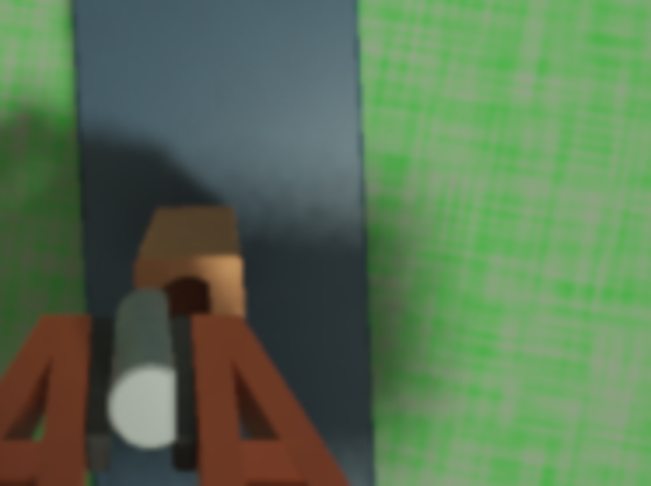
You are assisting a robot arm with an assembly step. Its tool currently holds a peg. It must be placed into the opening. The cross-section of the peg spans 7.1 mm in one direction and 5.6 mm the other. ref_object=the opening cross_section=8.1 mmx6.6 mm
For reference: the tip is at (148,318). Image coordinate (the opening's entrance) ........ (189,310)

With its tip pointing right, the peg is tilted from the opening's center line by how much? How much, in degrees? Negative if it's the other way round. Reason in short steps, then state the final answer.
Tip at (148,318)
20 mm back along its center line: (149,383)
If it were straight, that would be at (131,384)
The difference has a component of 18.1 px right
At about 11.07 px/mm, that's 18.1 / 11.07 = 1.6 mm
Its rear end leans asin(1.6 / 20) = 5° that way, so its tip points left
Answer: -5
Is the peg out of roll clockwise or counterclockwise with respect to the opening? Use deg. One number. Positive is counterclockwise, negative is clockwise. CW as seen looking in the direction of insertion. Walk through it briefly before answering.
Across its tip, its midline runs from (123,318) to (172,318)
Matched to the opening, that would run from (123,319) to (172,317)
So it's rolled about 2° clockwise
Answer: -2
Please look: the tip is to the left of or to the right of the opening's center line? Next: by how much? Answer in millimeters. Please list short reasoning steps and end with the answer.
Tip at (148,318), opening at (189,310)
Gap along the axis ≈ 3.4 mm
Pushed straight in, it lands at (150,309)
Its miss has a component of 38.9 px left
Scale that way ≈ 8.57 px/mm
Offset = 38.9 / 8.57 = 4.5 mm
Answer: 4.5 mm left
